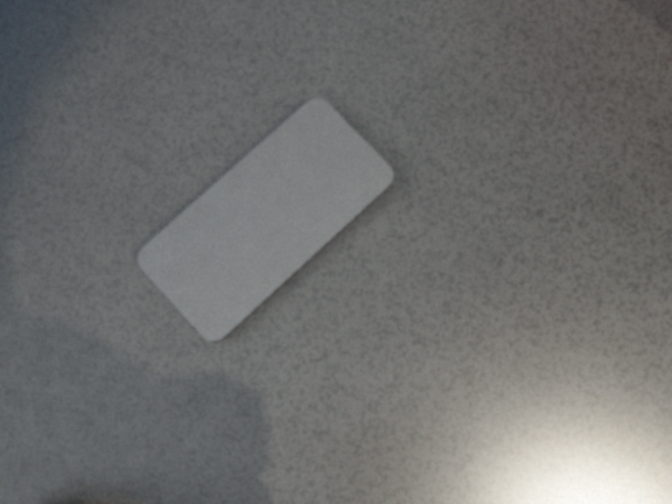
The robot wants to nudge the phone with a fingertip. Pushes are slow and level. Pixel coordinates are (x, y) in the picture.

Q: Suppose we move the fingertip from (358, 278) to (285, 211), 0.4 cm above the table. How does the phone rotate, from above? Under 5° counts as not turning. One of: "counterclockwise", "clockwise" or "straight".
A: counterclockwise
